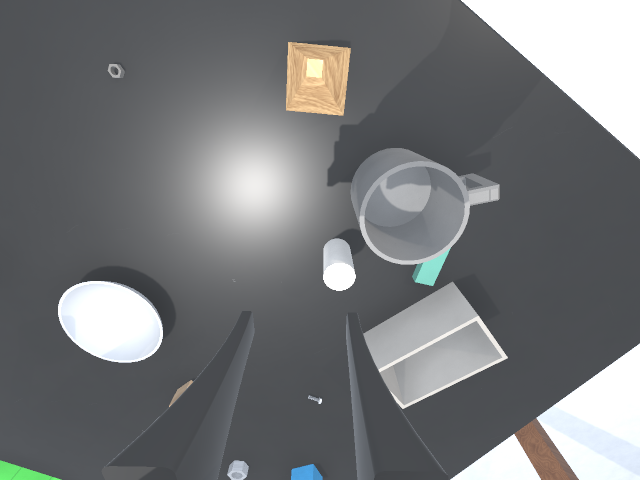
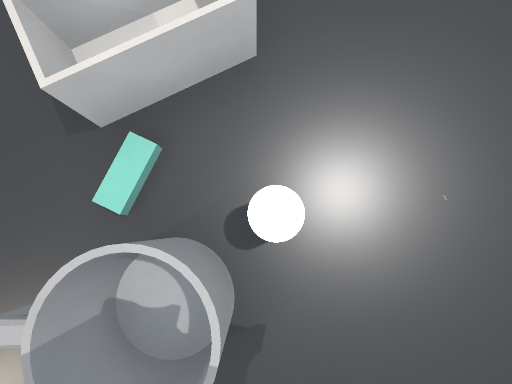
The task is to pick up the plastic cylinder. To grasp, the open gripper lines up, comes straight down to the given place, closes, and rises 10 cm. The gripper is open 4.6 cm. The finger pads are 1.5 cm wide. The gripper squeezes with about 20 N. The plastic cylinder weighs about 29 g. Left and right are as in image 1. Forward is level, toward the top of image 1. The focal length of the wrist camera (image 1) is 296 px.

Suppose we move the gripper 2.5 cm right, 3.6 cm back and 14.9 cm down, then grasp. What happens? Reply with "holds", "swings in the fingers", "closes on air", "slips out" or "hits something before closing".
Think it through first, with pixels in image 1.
Open fingertips: (313, 253) and (359, 254)
Their height above the table: 1.1 cm
Way in: clear.
The fingers overlap it by 4.1 cm from their tips.
Width at the pads: 2.7 cm
Once gripped, the pads press on it head-on.
Weight: about 29 g
Center of mass: (338, 262), 0.2 cm horizontally from the middle of where it's gripped
The pads can hold that.
Answer: holds
